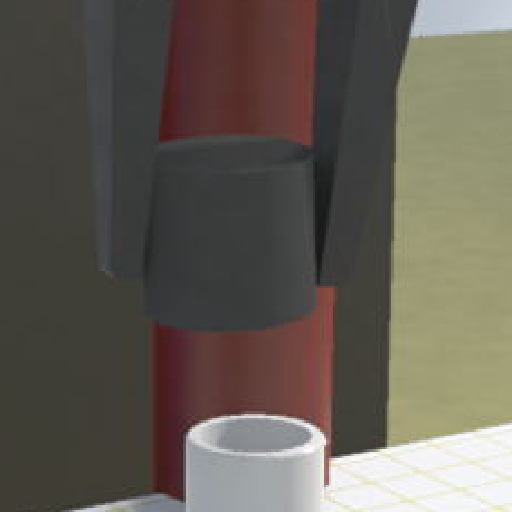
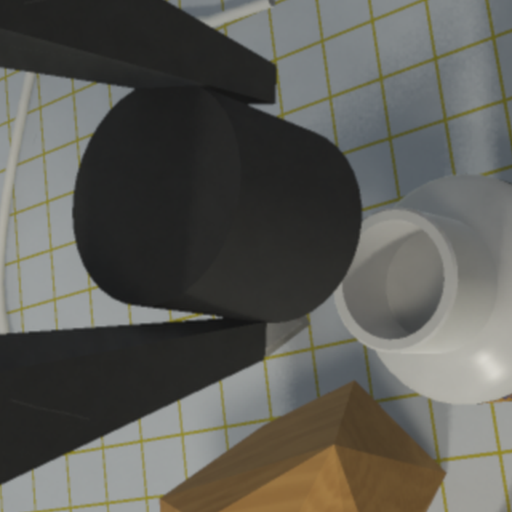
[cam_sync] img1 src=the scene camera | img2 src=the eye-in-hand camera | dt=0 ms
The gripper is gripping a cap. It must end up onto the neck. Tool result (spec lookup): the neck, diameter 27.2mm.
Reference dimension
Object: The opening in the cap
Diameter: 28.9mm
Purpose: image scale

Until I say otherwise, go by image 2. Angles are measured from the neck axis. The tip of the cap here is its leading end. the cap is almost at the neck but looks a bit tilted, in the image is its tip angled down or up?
its tip is angled down.
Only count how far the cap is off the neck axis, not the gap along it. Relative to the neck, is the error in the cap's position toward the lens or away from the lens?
Away from the lens
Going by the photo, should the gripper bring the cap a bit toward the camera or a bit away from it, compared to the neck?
A bit toward the camera, 5.9 mm.
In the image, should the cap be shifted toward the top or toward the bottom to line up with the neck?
Toward the bottom
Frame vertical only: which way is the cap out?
Toward the top
